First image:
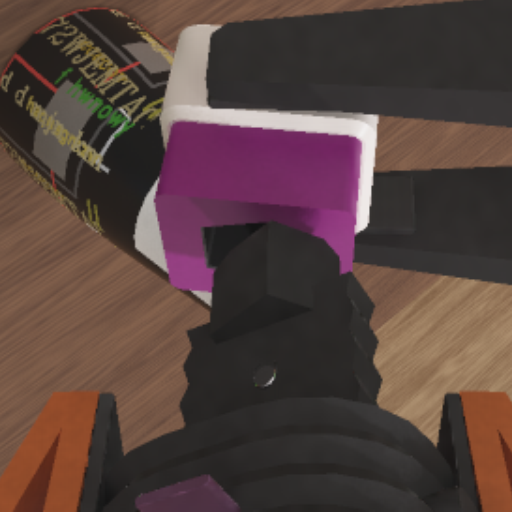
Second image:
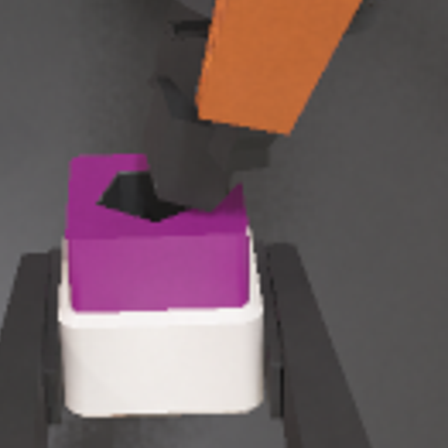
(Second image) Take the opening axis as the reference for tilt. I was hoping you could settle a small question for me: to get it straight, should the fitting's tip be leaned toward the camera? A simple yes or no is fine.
Yes

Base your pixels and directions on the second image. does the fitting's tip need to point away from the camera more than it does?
no

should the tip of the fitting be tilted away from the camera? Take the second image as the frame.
no

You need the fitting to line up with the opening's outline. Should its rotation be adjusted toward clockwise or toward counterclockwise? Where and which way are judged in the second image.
It should be adjusted toward clockwise.

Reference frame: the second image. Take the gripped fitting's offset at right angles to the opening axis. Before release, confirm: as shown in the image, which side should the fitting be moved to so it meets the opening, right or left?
Left

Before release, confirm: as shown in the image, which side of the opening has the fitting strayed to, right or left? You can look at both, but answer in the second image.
Right

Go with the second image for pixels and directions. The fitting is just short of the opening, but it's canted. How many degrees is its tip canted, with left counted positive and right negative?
+15°

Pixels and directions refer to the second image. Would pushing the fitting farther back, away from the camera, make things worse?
No

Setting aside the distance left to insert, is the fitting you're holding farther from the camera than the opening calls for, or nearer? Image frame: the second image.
Nearer

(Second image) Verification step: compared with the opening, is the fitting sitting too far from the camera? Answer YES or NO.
NO
